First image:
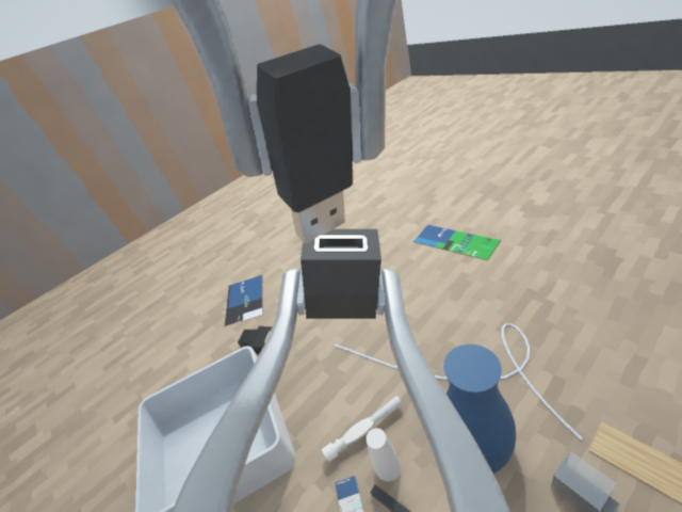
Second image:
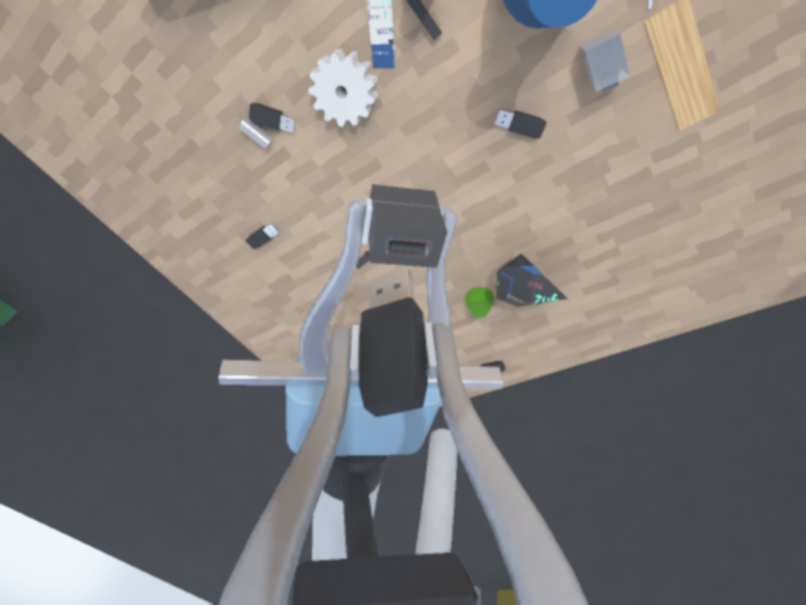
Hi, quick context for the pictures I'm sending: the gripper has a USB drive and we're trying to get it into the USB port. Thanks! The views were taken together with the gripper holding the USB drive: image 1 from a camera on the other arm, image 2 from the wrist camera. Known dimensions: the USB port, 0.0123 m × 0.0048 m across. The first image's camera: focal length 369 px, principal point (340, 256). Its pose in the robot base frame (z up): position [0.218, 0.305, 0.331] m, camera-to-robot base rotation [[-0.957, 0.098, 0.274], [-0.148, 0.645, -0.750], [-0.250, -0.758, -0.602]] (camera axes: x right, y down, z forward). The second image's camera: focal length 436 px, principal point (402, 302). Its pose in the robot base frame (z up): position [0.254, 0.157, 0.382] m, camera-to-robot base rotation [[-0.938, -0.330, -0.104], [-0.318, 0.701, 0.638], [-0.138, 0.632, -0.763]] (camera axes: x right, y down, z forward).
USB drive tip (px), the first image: (320, 228)
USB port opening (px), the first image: (340, 243)
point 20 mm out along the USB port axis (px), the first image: (340, 177)
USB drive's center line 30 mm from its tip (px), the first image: (306, 114)
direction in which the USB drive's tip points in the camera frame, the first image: [0.05, 0.65, 0.76]
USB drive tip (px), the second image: (391, 277)
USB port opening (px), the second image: (408, 248)
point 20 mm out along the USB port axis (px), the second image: (416, 294)
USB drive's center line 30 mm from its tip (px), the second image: (393, 370)
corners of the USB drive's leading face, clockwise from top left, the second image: (369, 279), (407, 266), (413, 276), (376, 288)
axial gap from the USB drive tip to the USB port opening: 8 mm
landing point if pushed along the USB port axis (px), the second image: (389, 259)
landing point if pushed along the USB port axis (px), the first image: (321, 254)
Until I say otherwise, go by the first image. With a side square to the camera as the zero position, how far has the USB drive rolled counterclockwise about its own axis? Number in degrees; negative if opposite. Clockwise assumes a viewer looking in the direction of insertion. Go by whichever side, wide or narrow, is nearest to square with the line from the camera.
28
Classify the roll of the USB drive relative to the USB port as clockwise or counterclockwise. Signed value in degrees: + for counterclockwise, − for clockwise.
35
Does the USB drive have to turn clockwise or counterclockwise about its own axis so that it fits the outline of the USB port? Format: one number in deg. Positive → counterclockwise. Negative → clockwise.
-35
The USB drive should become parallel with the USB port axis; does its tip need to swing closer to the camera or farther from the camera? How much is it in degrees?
closer, 9 degrees
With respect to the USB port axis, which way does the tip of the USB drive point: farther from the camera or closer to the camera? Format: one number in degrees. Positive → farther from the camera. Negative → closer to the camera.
9
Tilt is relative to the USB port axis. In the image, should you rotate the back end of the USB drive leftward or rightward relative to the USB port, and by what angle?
Rightward, 3°
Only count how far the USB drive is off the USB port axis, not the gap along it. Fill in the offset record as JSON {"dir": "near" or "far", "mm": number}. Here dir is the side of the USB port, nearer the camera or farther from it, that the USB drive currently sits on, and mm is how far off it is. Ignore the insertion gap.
{"dir": "near", "mm": 5}
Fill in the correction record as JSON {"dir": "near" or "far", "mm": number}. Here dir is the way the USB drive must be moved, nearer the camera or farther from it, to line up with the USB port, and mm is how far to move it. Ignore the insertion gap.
{"dir": "far", "mm": 5}
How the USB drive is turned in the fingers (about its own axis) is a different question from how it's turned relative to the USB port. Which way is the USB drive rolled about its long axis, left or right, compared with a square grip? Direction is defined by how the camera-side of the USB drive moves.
right
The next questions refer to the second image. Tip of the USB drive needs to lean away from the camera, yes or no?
Yes
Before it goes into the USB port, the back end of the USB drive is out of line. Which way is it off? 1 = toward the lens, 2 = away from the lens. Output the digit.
2
